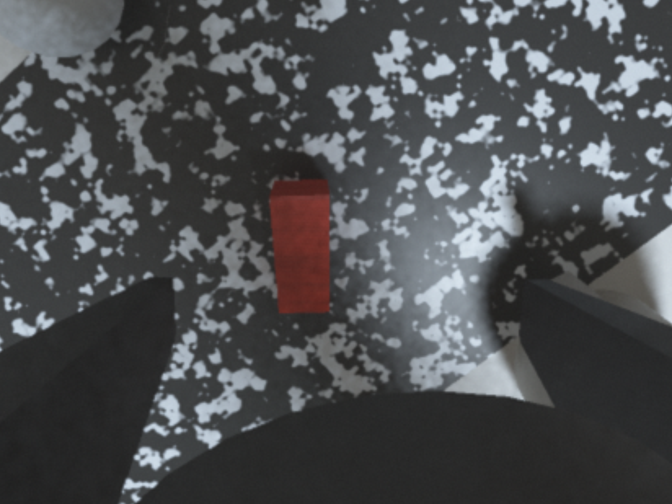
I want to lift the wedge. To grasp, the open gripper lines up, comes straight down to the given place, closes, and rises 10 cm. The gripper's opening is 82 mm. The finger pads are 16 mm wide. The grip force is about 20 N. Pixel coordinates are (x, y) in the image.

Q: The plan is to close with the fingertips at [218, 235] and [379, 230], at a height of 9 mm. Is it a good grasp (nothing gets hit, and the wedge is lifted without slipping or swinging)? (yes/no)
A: yes
